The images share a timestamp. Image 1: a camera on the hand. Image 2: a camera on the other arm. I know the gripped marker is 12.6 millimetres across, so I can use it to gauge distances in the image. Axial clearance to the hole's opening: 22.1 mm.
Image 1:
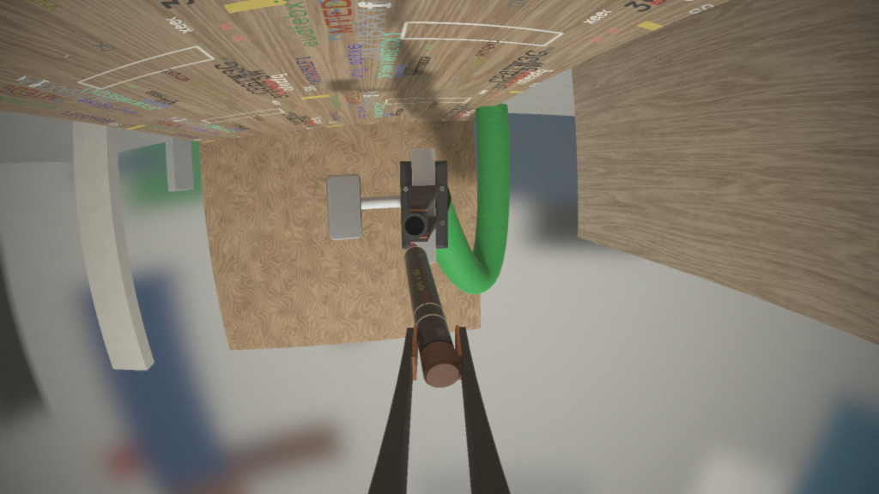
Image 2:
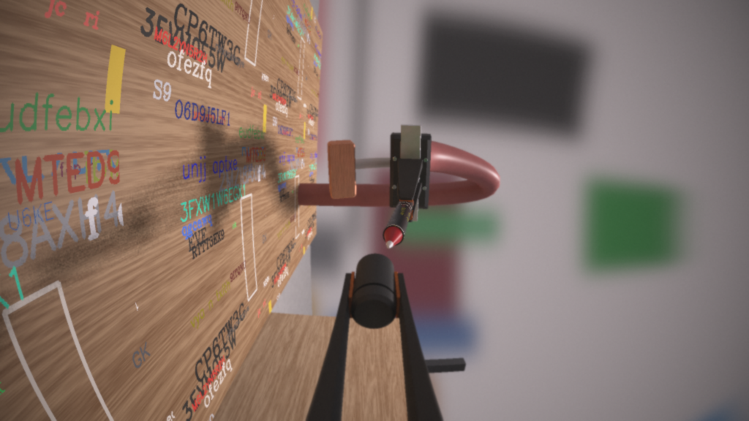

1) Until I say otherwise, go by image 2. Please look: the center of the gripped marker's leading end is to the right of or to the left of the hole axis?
right
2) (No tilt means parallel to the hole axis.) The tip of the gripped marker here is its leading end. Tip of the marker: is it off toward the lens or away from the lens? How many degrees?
Toward the lens, 8°
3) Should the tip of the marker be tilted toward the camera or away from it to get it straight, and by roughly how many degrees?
Away from the camera, 8°
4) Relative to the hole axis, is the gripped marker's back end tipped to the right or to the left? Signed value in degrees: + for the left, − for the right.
-9
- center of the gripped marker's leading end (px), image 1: (412, 242)
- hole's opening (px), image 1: (414, 225)
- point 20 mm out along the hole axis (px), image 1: (412, 231)
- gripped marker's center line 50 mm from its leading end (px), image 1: (420, 280)
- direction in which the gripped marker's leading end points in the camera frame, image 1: [-0.15, -0.37, 0.92]
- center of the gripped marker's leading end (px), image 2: (388, 247)
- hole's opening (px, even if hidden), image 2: (375, 269)
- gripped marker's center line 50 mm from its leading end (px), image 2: (398, 222)
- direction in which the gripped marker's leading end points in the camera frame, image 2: [-0.18, 0.22, -0.96]
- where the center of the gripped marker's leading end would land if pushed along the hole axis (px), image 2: (389, 269)
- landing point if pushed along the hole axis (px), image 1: (414, 235)
